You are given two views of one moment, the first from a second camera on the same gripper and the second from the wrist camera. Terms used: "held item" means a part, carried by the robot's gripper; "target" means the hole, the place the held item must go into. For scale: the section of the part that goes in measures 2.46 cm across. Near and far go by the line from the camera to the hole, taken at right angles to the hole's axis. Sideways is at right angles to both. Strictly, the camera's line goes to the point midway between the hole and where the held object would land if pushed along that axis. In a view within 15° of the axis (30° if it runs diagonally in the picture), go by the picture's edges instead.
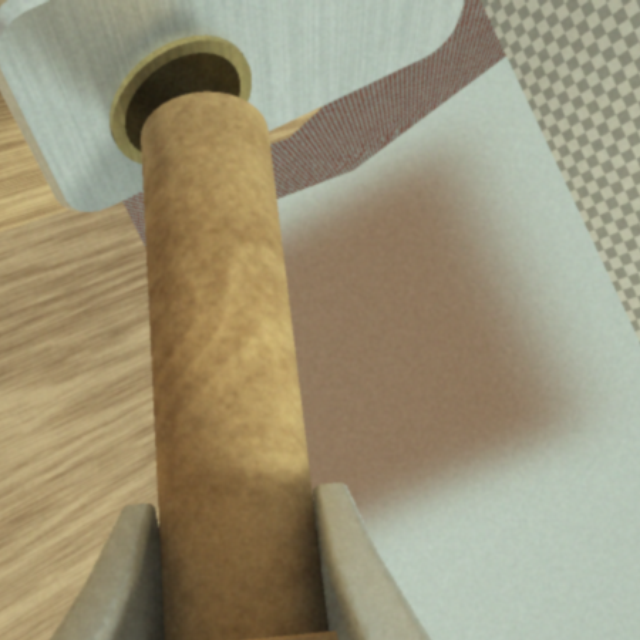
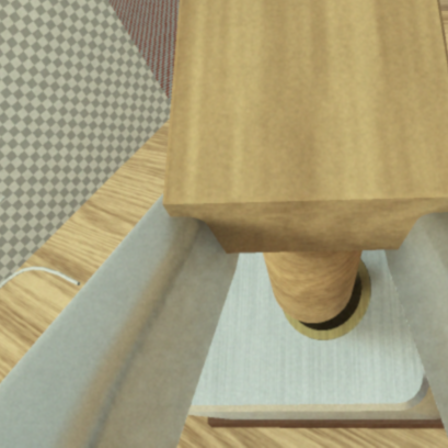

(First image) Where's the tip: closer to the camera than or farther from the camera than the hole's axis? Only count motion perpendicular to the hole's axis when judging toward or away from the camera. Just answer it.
Farther

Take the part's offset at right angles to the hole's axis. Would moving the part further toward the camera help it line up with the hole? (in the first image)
Yes

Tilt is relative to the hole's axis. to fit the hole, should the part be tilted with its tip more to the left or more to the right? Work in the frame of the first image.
left

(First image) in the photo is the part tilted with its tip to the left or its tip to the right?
right
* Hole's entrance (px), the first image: x=183, y=108
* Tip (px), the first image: x=205, y=139
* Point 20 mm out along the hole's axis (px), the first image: x=229, y=182
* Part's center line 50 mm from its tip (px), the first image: x=225, y=375
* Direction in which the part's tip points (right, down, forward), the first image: [-0.09, -0.93, 0.36]
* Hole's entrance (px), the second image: x=323, y=289
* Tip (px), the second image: x=312, y=280
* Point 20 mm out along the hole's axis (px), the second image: x=298, y=273
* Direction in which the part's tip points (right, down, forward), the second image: [0.05, 0.46, 0.89]
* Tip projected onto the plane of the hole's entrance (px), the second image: x=322, y=287
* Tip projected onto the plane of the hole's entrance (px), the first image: x=186, y=109
